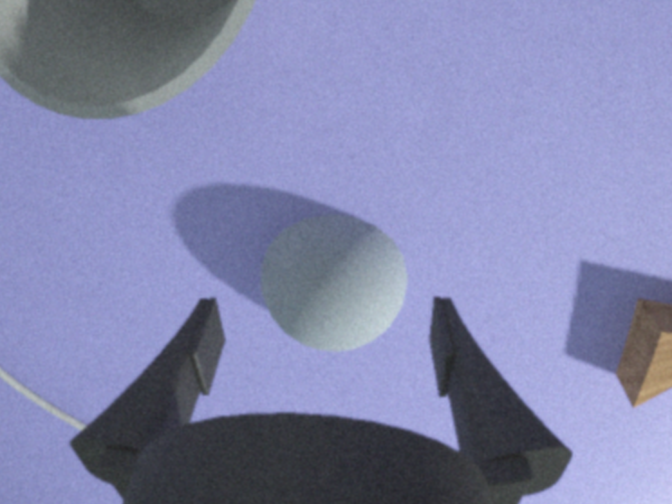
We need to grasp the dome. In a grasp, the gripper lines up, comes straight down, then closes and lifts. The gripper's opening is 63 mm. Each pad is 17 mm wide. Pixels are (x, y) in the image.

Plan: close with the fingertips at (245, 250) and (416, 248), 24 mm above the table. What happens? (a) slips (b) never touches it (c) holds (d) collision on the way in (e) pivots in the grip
b
